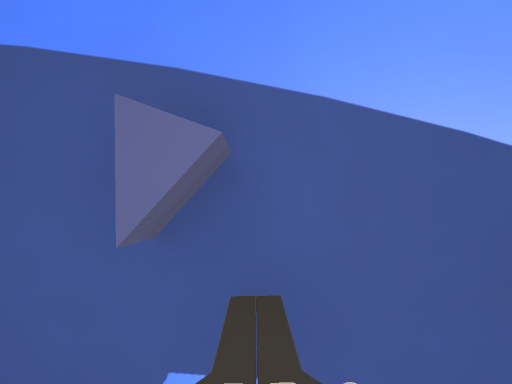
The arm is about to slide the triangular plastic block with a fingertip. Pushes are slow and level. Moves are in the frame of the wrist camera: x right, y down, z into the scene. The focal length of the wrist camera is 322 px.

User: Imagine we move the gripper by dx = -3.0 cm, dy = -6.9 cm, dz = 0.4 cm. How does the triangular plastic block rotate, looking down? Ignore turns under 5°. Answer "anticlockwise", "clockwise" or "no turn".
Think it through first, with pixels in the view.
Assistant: The push goes from (256, 318) to (176, 134).
In the view, it goes mostly up.
The center of mass is at (167, 165).
The push's line passes right of the center of mass.
Pushing up, right of the center of mass, turns it counterclockwise.
Answer: anticlockwise

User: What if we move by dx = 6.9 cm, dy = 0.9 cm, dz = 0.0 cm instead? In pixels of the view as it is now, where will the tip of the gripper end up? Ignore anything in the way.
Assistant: (442, 343)

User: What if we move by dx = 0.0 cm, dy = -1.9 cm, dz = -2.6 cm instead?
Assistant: (256, 289)

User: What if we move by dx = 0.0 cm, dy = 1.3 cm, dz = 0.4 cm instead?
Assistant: (256, 349)
